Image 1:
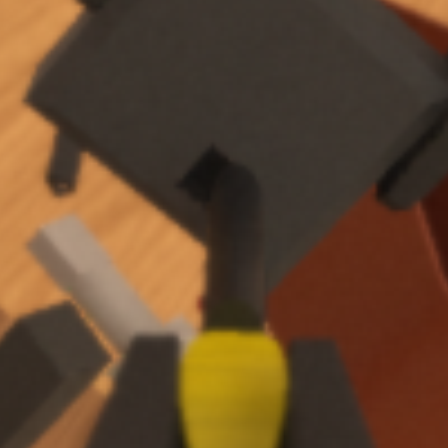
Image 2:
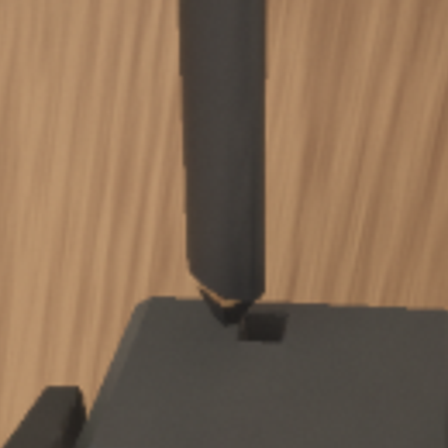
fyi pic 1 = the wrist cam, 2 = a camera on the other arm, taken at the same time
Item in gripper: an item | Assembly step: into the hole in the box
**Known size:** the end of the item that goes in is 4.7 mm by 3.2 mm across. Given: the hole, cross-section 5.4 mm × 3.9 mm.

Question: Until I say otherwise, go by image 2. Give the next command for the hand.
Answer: Tilt the item's tail end 2.4° further from the camera, pivoting on its tip. Twist it 39.5° clockwise, as seen from its tail end. Move the item 3 mm to the right. Then push it straight in.
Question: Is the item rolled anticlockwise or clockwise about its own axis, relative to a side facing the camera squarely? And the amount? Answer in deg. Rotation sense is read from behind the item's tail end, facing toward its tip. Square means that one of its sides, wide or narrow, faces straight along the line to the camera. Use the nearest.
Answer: Can't tell exactly from this view: somewhere between 3.0° anticlockwise and 35.0° anticlockwise. I'd look again from closer, or from another side.
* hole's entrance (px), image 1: (209, 178)
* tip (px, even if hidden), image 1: (236, 199)
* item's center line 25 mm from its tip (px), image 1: (234, 284)
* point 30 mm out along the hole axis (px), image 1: (201, 294)
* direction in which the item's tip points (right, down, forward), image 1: [0.01, -0.39, 0.92]
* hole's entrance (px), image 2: (263, 325)
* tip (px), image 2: (226, 320)
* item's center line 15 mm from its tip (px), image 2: (223, 175)
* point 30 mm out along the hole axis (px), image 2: (254, 8)
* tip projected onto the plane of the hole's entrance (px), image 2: (226, 324)
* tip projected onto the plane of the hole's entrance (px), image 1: (236, 197)
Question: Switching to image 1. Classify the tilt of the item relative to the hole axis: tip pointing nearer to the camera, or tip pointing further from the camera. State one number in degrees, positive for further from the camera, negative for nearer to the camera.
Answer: 2.8
